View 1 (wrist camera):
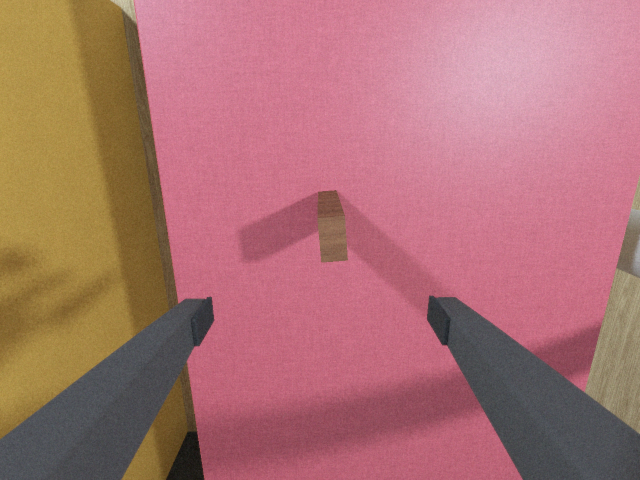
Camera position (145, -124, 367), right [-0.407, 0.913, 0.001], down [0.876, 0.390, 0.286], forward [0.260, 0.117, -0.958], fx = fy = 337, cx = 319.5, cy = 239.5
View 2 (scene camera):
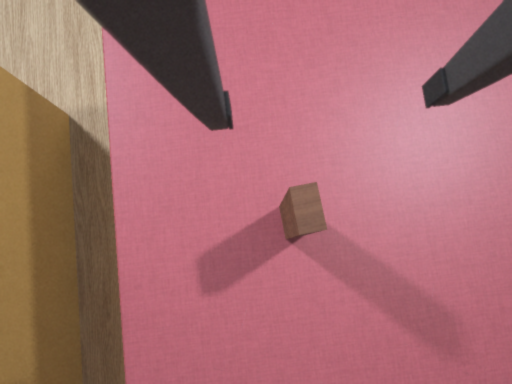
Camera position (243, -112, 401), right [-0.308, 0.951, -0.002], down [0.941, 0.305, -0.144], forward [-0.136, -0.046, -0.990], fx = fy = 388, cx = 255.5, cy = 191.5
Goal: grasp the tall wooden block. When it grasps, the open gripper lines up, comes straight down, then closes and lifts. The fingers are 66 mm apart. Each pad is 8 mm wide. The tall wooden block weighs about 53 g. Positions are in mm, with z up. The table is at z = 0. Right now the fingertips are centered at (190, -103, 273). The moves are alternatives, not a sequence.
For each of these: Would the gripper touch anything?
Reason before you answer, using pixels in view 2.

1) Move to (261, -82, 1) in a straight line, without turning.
Path of the gripper's tip: (328, 107) to (279, 274)
Height above the table: 273 mm to 1 mm
After 246 mm, the body of the gripper hits the tall wooden block at (297, 185).
Answer: Yes.

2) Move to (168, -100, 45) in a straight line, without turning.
Path of the gripper's tip: (328, 107) to (293, 175)
Height above the table: 273 mm to 45 mm
Nothing is in the way.
Answer: No.

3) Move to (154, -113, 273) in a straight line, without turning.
Path of the gripper's tip: (328, 107) to (330, 9)
Height above the table: 273 mm to 273 mm
Nothing is in the way.
Answer: No.
